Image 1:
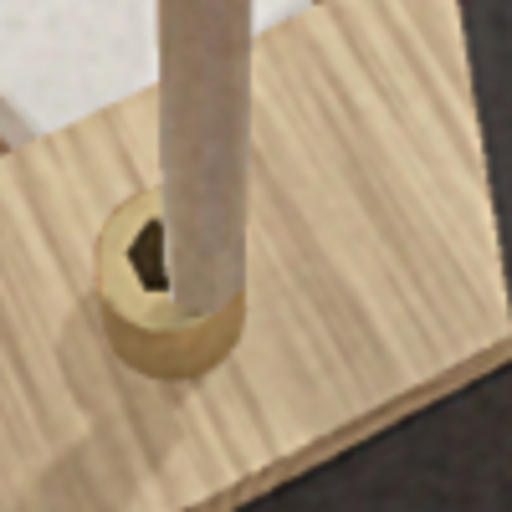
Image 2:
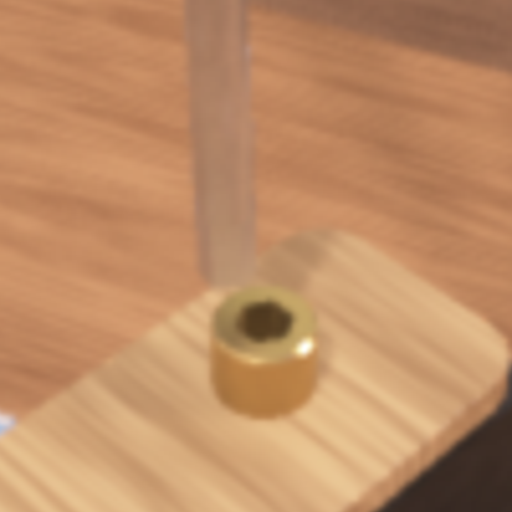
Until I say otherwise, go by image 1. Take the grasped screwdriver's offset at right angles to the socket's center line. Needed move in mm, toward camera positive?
-4.4 mm
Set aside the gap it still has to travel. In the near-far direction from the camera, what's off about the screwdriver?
It's too near the camera.
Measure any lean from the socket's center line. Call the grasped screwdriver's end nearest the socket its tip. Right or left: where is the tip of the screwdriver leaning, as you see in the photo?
left
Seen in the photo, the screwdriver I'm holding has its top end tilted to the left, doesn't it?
No
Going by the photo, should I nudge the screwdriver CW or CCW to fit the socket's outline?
Nudge it 15° CCW.
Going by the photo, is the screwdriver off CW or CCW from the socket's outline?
It's off 15° CW.
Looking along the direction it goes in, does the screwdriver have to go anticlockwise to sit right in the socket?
Yes
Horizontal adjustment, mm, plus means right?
-2.7 mm
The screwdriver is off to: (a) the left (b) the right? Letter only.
b
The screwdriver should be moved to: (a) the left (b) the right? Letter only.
a
